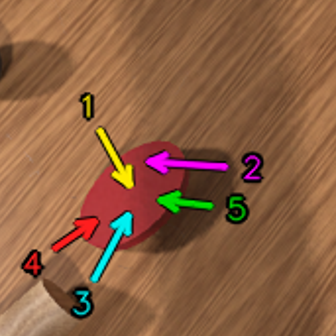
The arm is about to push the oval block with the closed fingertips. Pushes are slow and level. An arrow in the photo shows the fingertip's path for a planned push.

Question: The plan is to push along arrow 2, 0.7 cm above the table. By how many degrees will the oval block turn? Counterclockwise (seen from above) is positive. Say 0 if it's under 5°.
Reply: 30
